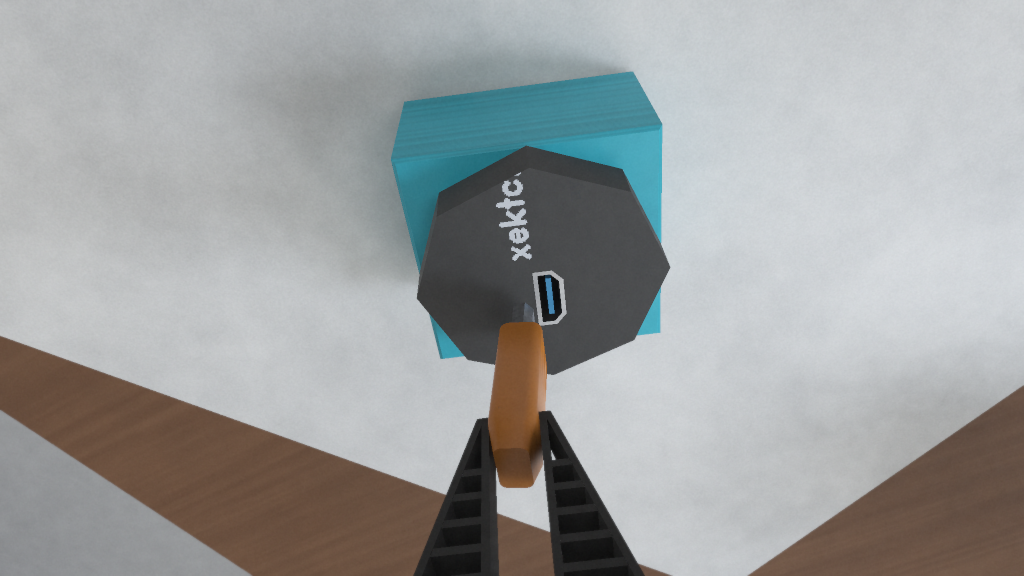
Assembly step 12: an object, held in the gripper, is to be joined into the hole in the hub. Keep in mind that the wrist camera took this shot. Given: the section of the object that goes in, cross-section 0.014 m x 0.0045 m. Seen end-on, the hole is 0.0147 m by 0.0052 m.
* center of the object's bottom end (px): (526, 323)
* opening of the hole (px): (550, 298)
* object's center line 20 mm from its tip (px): (521, 382)
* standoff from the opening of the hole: 4.9 mm
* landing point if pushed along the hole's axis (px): (525, 311)

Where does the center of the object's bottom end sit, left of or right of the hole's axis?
left

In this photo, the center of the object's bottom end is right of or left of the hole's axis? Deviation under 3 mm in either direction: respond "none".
left

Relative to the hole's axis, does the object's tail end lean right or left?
left

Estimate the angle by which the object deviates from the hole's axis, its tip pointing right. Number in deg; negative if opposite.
7

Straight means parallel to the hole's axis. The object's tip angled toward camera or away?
toward

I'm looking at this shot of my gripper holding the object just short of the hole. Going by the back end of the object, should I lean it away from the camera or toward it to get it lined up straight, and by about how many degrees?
Toward the camera, 2°

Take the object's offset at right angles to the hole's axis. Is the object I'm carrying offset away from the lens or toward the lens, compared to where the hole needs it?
It's offset away from the lens.

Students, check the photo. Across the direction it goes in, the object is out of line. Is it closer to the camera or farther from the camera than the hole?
Farther

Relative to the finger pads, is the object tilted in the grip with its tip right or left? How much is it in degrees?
7° right

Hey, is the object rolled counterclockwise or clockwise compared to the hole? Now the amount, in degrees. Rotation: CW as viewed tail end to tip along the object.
0°
